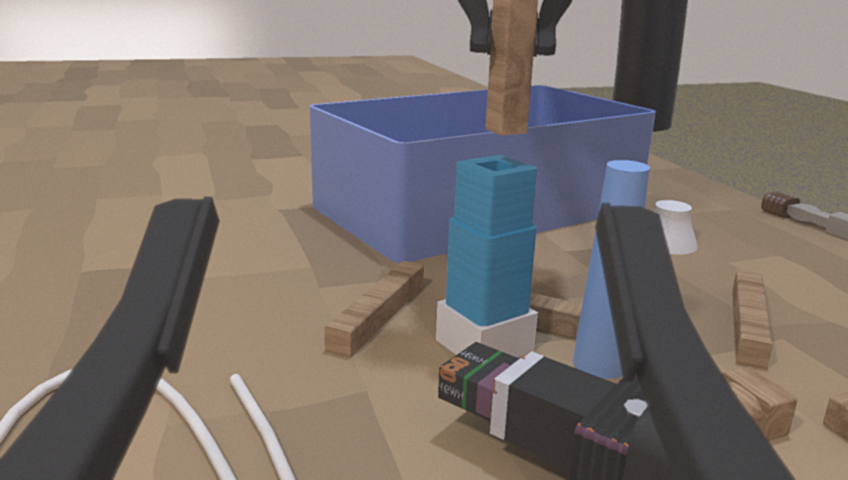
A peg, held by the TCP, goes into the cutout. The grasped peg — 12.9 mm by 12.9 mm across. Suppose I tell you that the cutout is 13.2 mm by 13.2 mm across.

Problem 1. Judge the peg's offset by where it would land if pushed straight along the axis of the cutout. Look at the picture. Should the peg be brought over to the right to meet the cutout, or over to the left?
left

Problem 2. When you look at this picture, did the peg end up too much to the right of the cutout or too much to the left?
right

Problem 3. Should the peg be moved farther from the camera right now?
Yes

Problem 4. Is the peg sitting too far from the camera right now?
No
